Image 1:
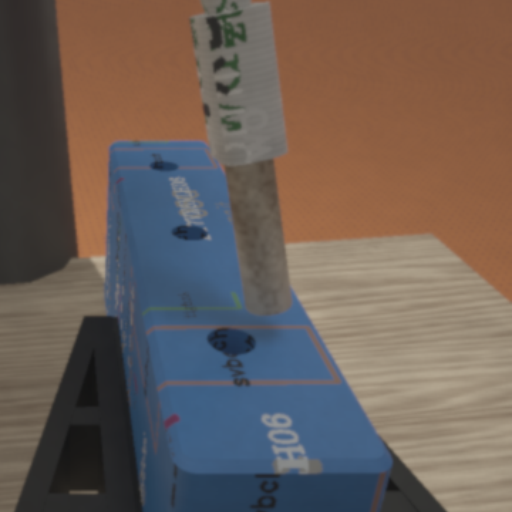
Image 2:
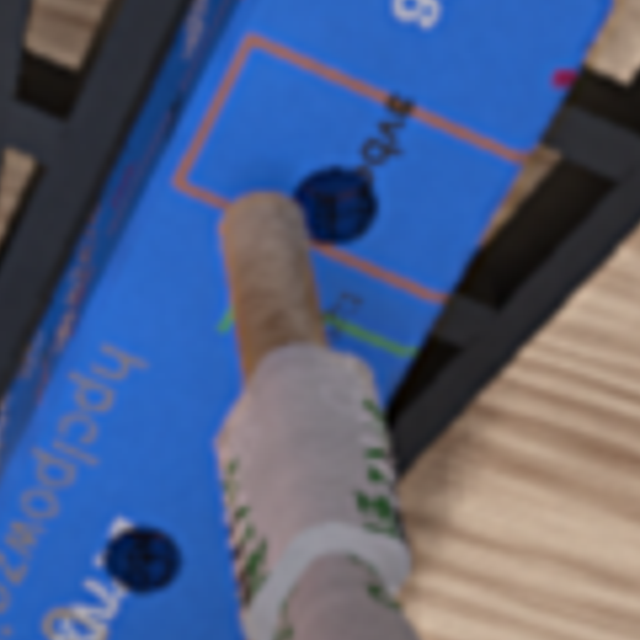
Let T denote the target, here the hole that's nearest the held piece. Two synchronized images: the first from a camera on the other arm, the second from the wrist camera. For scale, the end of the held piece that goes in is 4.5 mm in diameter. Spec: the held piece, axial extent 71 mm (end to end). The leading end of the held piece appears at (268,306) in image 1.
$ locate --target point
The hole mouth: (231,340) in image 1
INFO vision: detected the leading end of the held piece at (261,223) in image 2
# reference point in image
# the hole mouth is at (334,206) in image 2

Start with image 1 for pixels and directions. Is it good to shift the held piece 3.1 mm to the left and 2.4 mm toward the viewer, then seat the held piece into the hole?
Not yet. Tilt the held piece's back end 14° to the right and 5° toward the viewer, pivoting on its tip. Then make that move, and push it straight in.
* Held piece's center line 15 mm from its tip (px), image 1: (248,159)
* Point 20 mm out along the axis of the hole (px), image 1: (255,148)
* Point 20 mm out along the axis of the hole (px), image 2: (334,372)
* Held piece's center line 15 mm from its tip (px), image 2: (292,404)
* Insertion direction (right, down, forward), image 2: [0.12, -0.49, 0.87]
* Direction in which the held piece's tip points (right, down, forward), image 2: [-0.02, -0.67, 0.74]
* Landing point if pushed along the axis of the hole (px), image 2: (262,200)
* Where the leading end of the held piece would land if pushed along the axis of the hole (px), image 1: (264,333)
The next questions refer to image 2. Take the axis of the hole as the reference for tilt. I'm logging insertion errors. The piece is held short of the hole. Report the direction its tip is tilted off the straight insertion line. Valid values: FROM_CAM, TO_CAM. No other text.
TO_CAM
